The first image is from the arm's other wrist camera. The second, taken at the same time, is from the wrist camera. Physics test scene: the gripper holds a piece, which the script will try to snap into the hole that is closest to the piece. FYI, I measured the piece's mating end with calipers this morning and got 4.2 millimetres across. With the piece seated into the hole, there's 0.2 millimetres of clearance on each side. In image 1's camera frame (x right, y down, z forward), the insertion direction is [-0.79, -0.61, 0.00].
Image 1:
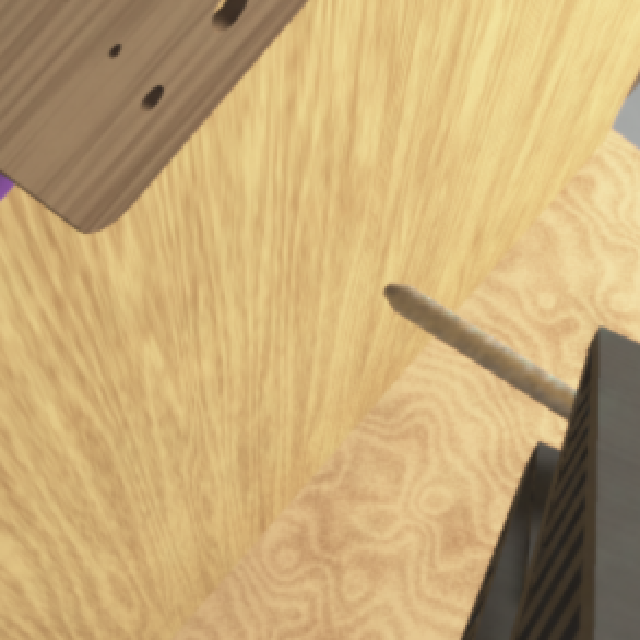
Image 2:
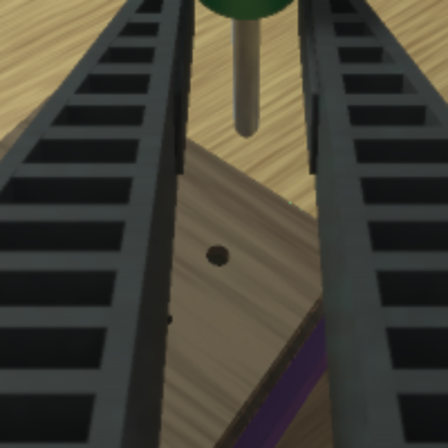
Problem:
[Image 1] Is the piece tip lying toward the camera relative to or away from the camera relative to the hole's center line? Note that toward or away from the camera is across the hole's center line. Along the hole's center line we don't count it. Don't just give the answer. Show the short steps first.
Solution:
Image 1: tip at [386, 288], hole at [152, 99]
Image 2: tip at [246, 133], hole at [218, 255]
Let g be the gap along the axis, d the offset away from image 1's camera, and s the offset downward in image 1
s ≈ 1.0 mm
In image 1 it looks 37.9 mm out along the axis: 0.92 g + 0.4 d = 37.9
In image 2 it looks 20.2 mm out along the axis: 0.53 g + 0.81 d - 0.25 s = 20.2
Solving: g = 42.2 mm, d = -2.4 mm
Answer: Toward

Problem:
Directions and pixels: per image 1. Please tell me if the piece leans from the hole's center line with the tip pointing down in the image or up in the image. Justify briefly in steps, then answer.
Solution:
Tip at [386, 288]
20 mm back along its center line: [507, 365]
If it were straight, that would be at [502, 377]
The difference has a component of 13.0 px up in the image
At about 7.34 px/mm, that's 13.0 / 7.34 = 1.8 mm
Its back end leans asin(1.8 / 20) = 5° that way, so its tip points down in the image
Answer: Down

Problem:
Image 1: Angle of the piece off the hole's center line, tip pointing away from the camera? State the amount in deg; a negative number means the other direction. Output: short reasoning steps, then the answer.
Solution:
If it were straight, the piece would be seen about 79° from end-on
It's seen about 72° from end-on
Its back end leans 79 - 72 = 7° toward the camera, so its tip points away from the camera
Answer: +7
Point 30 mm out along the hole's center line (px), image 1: [322, 230]
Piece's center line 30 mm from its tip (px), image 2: [246, 19]
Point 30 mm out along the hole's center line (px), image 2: [238, 164]
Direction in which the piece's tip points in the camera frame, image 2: [0.00, 0.66, 0.75]
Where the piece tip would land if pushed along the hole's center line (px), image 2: [215, 269]
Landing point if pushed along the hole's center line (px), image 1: [140, 99]
